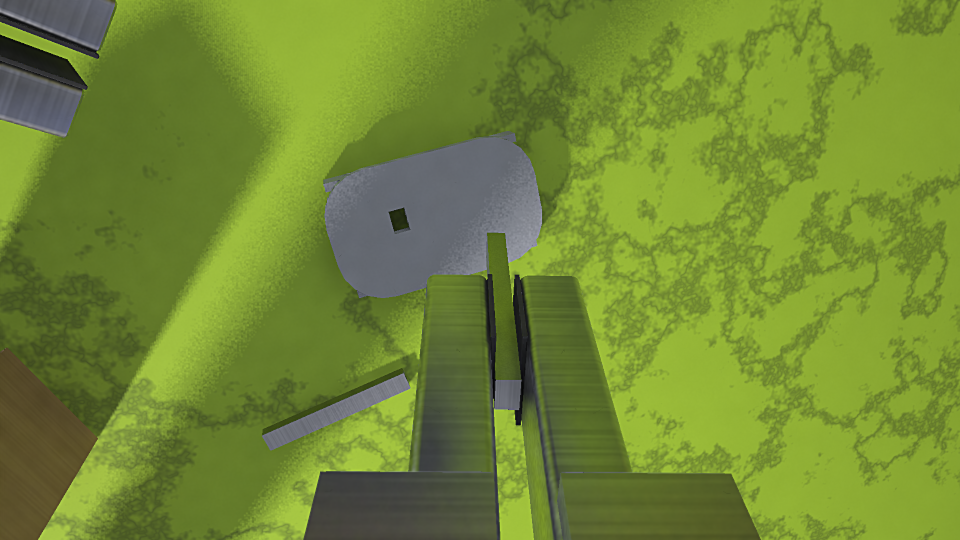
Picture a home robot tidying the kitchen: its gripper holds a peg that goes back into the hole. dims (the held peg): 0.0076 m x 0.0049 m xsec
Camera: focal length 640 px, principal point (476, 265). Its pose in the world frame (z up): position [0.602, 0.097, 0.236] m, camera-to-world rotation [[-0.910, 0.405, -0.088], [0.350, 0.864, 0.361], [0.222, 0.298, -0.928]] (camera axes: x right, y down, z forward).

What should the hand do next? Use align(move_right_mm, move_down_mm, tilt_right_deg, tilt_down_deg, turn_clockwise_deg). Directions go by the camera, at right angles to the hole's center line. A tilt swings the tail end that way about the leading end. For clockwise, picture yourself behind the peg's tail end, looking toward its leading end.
align(-19.8, 6.6, 12, -13, -13)
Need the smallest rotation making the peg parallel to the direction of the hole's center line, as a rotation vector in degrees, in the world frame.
[8, -16, 0]
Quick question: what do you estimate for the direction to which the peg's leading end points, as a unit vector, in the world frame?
[-0.27, -0.14, -0.95]
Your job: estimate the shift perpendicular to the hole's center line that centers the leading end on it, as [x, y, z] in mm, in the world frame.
[20.9, -1.0, 0.0]
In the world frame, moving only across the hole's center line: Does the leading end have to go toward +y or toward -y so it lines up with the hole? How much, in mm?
1 mm -y
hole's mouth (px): (399, 220)
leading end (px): (495, 245)
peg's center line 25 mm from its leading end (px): (499, 295)
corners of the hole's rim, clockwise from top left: (388, 211), (404, 207), (410, 229), (394, 234)
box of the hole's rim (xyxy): [388, 207, 410, 234]
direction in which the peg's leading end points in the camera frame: [-0.01, -0.51, 0.86]
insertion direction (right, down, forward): [-0.22, -0.30, 0.93]
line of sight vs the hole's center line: 15 degrees
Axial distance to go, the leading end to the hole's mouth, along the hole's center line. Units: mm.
Unclear when looking along the axis: roughly 52 to 76 mm. A side view would help.
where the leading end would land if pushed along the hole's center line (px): (453, 200)
